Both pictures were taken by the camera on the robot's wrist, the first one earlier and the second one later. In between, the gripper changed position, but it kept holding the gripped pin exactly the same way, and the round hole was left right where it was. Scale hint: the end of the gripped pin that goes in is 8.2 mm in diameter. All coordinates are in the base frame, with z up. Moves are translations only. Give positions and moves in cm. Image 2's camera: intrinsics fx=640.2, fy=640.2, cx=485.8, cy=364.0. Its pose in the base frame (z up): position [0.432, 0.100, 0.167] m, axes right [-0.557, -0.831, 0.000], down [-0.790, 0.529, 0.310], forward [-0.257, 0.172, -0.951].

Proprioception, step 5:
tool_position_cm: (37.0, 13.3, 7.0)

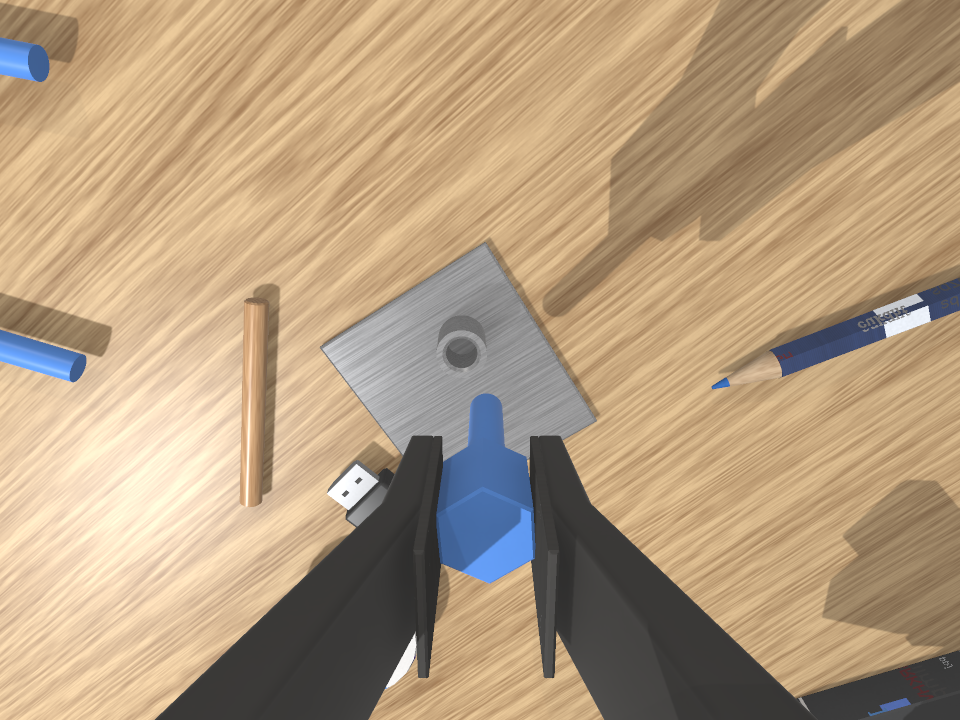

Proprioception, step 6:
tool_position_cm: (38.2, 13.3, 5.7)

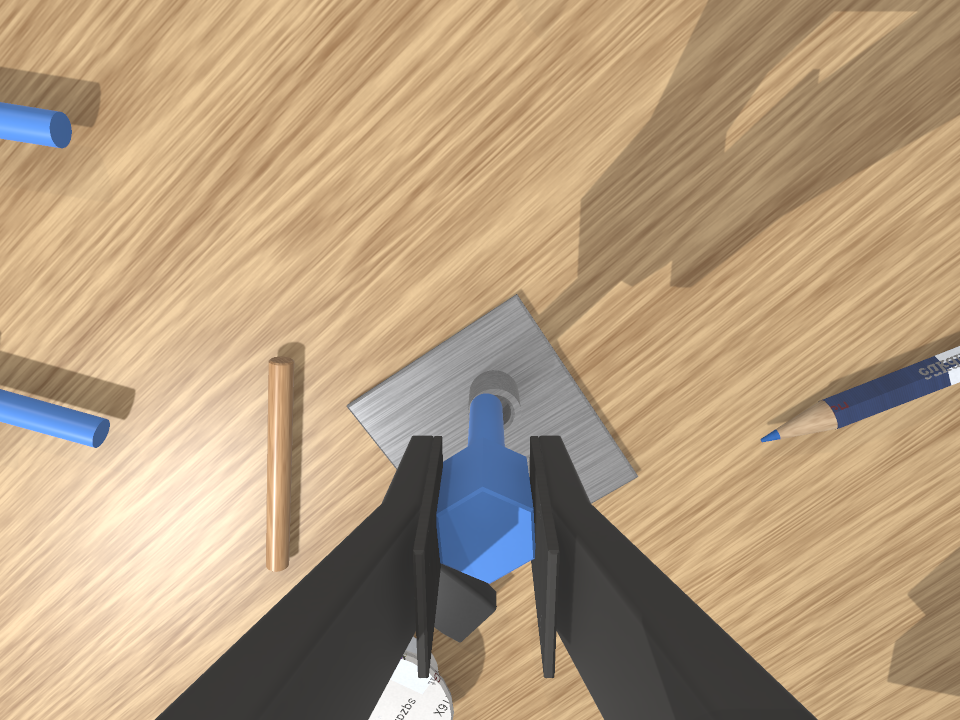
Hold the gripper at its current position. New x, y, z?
(38.2, 13.3, 5.7)

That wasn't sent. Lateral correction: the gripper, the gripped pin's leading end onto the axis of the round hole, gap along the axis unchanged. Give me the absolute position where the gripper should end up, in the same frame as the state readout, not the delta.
(38.0, 13.2, 5.7)
